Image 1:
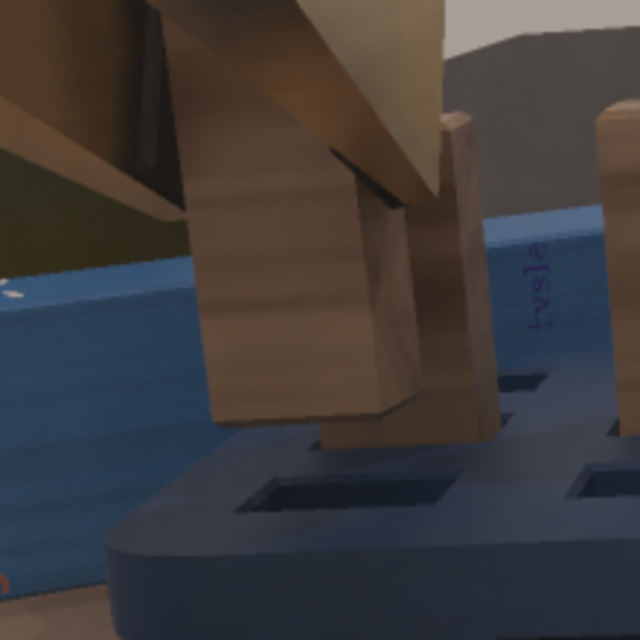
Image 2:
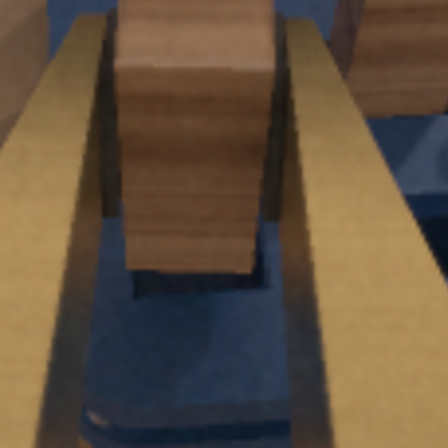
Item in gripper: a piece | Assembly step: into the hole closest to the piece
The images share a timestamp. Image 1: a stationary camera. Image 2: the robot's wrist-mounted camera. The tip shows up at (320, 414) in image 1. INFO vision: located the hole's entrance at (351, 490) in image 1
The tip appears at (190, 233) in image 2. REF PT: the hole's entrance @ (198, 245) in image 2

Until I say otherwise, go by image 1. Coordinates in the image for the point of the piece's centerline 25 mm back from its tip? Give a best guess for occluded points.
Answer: (285, 120)
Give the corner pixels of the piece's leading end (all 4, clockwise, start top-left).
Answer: (226, 428), (267, 408), (413, 400), (377, 420)
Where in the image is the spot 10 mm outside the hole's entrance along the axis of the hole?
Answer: (340, 376)
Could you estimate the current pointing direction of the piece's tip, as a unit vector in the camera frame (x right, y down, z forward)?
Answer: [0.10, 0.98, 0.18]
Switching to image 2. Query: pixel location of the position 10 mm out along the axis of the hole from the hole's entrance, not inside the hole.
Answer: (202, 209)
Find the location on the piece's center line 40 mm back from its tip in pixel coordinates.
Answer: (195, 41)
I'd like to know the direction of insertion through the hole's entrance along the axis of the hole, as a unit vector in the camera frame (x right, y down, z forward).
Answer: [-0.04, 0.53, 0.84]
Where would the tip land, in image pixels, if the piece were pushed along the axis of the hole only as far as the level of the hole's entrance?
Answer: (188, 259)
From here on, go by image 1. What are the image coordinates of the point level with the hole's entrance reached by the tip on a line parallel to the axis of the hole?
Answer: (329, 496)
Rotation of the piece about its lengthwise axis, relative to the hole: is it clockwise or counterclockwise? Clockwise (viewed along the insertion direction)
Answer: Clockwise
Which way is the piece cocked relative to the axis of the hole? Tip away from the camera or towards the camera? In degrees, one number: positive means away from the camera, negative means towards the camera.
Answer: -2
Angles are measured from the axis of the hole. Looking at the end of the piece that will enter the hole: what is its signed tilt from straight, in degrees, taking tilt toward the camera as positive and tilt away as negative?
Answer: 2°
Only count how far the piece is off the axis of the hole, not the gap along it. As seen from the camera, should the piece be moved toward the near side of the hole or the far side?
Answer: far
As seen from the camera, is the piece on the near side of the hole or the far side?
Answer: near
